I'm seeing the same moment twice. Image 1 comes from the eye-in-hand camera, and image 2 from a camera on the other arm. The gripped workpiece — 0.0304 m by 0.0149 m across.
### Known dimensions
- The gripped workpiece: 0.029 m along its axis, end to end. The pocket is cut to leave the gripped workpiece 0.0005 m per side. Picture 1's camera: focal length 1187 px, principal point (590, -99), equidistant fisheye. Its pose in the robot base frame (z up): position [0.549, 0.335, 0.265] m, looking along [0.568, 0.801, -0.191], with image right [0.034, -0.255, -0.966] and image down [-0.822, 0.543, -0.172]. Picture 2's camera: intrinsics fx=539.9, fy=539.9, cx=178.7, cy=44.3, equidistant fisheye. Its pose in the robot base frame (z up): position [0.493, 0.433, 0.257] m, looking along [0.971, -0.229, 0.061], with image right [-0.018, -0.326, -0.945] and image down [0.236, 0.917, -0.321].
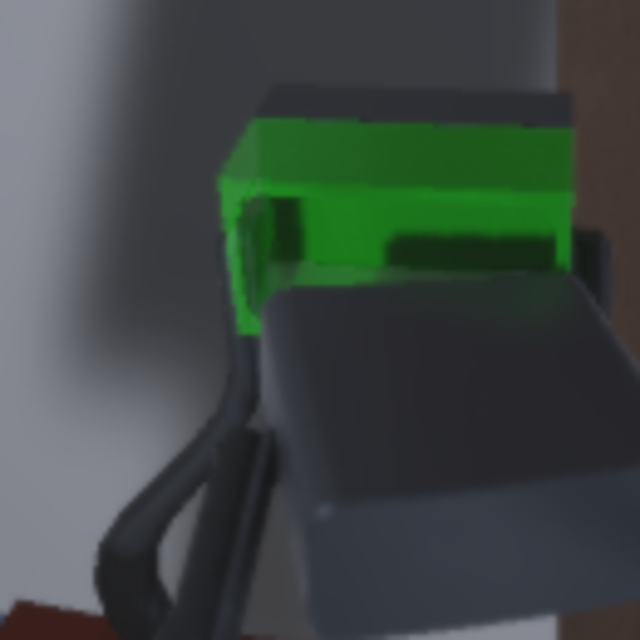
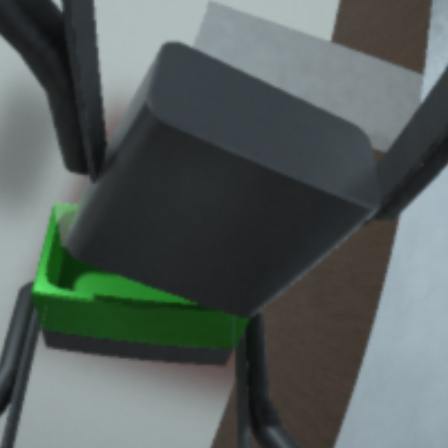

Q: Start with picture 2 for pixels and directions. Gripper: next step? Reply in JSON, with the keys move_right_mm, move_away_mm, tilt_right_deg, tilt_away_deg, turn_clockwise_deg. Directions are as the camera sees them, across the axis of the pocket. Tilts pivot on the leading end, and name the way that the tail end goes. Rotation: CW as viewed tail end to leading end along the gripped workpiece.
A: {"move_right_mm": -3.6, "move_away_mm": 3.2, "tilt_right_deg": -19, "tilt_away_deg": -2, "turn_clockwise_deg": -6}

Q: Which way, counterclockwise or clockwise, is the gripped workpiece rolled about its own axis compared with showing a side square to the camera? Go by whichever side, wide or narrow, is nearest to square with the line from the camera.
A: counterclockwise
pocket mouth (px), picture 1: (395, 271)
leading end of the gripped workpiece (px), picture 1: (423, 346)
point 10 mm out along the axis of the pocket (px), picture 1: (380, 329)
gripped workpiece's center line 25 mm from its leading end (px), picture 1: (498, 521)
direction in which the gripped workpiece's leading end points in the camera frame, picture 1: [-0.34, -0.22, 0.91]
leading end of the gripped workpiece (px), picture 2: (169, 251)
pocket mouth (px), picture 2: (145, 257)
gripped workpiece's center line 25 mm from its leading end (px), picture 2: (256, 147)
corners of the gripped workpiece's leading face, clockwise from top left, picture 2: (87, 177), (258, 245), (255, 323), (60, 253)
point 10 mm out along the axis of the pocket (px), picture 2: (149, 223)
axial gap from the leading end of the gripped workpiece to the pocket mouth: 7.7 mm
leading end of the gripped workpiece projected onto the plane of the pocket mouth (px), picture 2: (165, 276)
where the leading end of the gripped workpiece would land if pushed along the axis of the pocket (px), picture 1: (432, 300)
